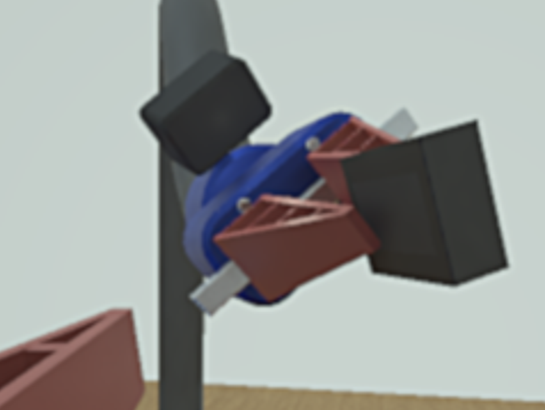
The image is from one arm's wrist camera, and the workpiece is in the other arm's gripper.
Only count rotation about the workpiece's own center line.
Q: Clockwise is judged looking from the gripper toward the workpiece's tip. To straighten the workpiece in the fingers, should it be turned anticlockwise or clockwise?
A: Clockwise
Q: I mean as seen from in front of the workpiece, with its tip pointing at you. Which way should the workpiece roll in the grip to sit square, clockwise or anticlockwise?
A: Anticlockwise
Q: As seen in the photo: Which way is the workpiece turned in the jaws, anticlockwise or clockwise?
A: Clockwise
